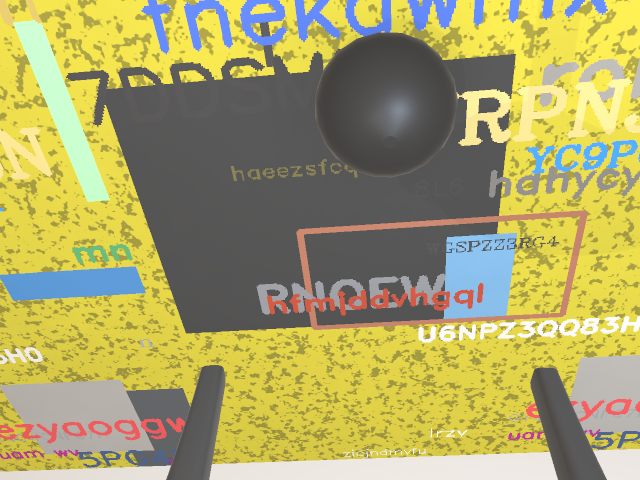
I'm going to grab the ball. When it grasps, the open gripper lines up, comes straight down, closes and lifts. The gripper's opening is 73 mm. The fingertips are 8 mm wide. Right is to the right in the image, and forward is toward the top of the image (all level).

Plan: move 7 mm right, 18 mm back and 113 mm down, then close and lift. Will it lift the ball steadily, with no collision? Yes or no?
No

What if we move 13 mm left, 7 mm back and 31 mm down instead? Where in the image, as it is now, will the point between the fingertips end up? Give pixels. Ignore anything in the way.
(322, 301)

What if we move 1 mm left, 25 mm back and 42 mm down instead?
(362, 320)
